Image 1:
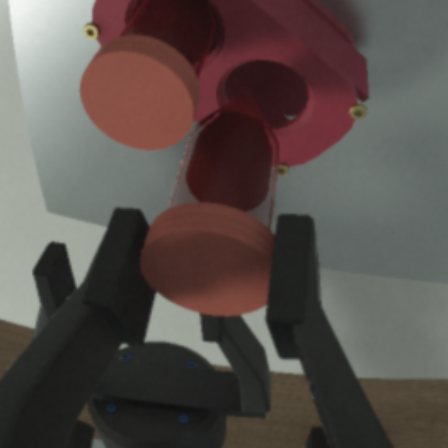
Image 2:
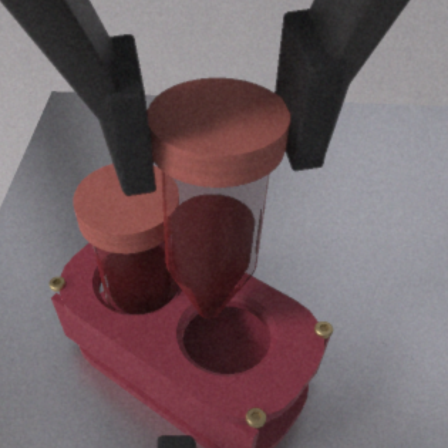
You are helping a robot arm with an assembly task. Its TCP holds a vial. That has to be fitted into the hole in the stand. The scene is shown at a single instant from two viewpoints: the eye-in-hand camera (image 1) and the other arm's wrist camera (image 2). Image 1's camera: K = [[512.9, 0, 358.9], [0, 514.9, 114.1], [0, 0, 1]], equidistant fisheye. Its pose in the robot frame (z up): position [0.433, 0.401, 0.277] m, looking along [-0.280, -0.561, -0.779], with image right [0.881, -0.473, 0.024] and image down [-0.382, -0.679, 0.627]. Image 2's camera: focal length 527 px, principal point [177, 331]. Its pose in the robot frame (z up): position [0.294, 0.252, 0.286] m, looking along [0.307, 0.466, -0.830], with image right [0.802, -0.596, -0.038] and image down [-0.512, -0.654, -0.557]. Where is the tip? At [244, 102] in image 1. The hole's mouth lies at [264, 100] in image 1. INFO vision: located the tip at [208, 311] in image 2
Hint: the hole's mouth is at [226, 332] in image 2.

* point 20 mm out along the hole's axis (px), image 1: [257, 139]
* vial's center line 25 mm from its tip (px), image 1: [233, 152]
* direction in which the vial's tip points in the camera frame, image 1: [-0.05, -0.58, 0.81]
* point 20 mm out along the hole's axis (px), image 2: [229, 295]
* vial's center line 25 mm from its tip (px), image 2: [211, 255]
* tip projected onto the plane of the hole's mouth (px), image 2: [208, 323]
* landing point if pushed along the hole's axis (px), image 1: [247, 89]
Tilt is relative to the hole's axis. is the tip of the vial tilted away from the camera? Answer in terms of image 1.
yes
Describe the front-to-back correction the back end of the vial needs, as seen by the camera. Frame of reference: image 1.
Leaning away from the camera
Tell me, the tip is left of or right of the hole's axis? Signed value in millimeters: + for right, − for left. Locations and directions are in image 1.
-6.3
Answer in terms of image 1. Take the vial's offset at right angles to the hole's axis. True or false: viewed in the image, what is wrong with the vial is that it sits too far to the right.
False
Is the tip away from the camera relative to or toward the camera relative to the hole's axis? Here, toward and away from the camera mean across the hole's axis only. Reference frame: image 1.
toward
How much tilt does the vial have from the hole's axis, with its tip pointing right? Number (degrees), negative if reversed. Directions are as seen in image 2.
-1
